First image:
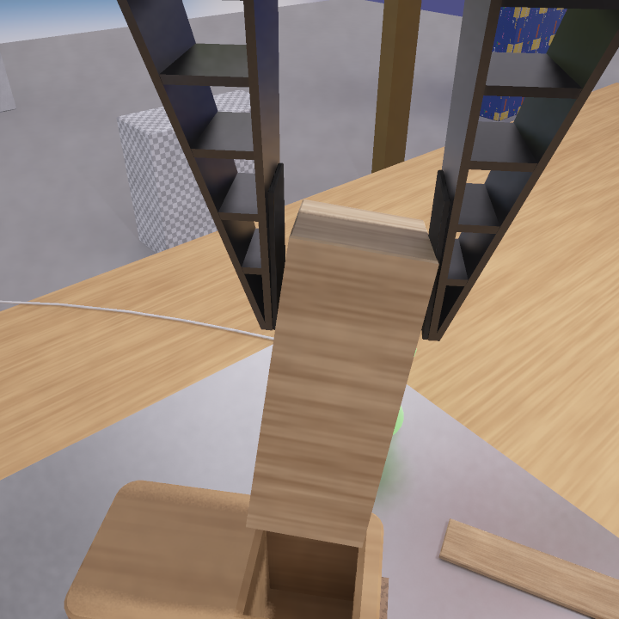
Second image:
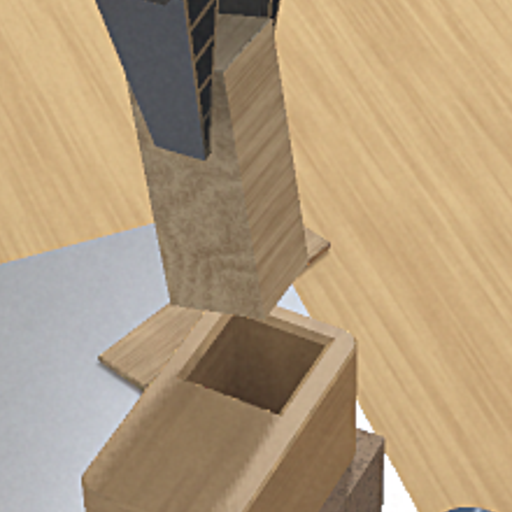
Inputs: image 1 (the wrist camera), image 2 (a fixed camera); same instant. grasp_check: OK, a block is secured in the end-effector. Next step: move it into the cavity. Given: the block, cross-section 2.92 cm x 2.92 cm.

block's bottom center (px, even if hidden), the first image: x=308, y=496
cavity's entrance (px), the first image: x=305, y=567
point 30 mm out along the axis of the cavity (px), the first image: x=305, y=504
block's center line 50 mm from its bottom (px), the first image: x=341, y=335
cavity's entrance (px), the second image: x=256, y=357
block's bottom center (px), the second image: x=240, y=284
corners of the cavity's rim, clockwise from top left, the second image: x=234, y=307, x=326, y=340, x=278, y=409, x=185, y=374
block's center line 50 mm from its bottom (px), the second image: x=213, y=128
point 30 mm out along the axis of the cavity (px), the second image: x=254, y=283
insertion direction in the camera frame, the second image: [0.00, 0.66, 0.75]
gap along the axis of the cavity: 27.5 mm
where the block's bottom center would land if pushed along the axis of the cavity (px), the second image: x=242, y=352
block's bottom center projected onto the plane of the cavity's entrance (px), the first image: x=307, y=553

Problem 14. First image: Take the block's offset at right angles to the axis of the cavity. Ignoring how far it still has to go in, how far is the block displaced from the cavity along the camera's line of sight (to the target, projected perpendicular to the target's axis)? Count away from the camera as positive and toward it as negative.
+4.3 mm

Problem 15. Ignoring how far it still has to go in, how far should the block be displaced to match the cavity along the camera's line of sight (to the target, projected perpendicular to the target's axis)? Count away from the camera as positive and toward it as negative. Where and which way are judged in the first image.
-4.3 mm

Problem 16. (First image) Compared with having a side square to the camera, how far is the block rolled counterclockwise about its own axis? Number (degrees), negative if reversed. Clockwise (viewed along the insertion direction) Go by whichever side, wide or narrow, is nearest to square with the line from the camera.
4

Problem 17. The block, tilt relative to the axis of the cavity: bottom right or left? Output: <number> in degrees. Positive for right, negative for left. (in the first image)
-8

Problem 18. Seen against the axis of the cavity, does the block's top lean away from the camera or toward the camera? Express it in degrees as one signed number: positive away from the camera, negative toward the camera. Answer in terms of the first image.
11

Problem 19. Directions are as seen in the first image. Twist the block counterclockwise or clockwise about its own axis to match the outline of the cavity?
clockwise

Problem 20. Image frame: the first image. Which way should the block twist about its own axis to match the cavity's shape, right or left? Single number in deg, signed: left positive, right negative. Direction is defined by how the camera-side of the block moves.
3

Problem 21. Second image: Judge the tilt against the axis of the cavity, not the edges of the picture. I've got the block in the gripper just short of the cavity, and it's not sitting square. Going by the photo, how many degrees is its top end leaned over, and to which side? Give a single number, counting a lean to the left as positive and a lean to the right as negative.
7°

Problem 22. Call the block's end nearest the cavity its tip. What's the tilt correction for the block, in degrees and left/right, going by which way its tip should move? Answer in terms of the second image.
7° left

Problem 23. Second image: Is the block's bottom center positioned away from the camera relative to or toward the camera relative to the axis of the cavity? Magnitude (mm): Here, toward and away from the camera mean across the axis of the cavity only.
away, 2.2 mm

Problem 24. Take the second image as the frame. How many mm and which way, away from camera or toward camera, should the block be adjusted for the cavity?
2.2 mm toward the camera.
